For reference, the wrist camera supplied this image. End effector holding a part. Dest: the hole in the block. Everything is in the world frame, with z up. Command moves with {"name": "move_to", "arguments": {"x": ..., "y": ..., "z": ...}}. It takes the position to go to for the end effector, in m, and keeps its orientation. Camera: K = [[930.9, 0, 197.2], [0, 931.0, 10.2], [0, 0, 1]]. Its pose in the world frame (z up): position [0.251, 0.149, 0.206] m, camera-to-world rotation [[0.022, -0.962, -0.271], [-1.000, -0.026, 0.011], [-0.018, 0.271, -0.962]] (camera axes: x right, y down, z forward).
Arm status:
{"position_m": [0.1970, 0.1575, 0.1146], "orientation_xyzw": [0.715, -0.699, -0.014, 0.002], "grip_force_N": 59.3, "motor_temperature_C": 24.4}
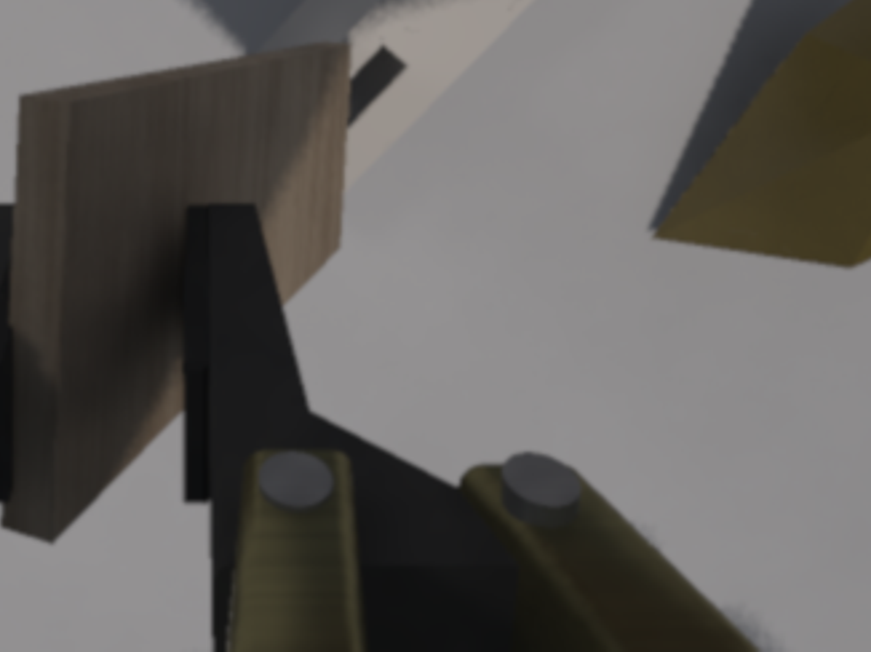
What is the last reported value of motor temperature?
24.4 C

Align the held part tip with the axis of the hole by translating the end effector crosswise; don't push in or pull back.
{"name": "move_to", "arguments": {"x": 0.1970, "y": 0.1579, "z": 0.1146}}
